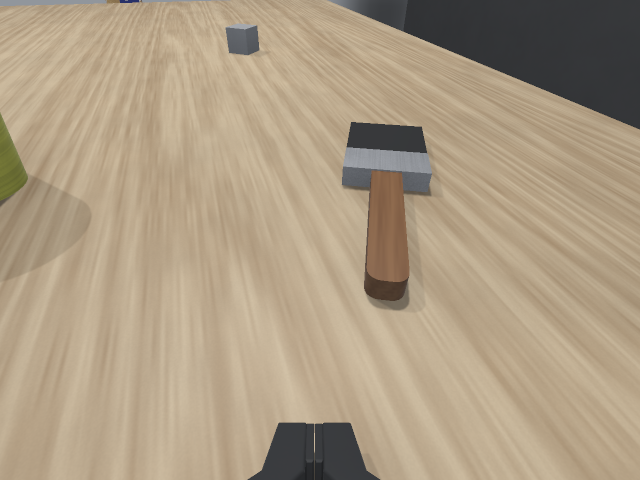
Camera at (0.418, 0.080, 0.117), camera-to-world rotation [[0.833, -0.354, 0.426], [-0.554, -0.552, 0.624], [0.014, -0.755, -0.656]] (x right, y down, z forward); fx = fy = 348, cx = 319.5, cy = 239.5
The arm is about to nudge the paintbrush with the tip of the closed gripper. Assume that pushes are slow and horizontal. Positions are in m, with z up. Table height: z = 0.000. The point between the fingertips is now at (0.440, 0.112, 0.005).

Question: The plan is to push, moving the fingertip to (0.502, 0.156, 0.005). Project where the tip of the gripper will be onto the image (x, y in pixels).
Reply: (377, 268)

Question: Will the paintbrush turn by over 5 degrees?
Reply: No.
